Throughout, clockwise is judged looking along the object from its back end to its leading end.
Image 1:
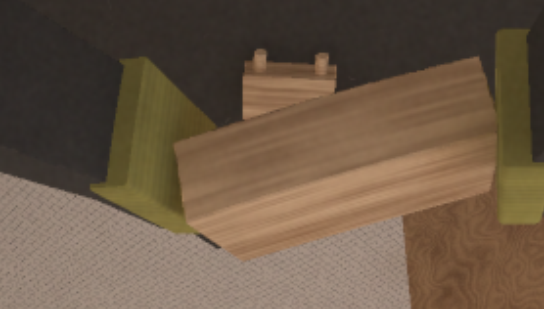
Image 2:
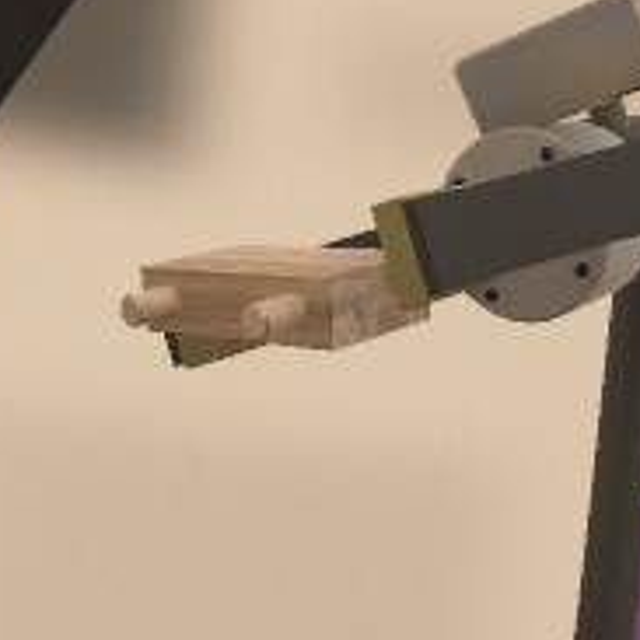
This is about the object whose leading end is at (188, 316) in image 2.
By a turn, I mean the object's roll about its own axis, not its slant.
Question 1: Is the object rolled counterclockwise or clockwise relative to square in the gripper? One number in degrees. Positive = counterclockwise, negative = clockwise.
16
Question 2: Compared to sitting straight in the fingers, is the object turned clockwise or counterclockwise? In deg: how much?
counterclockwise, 16°
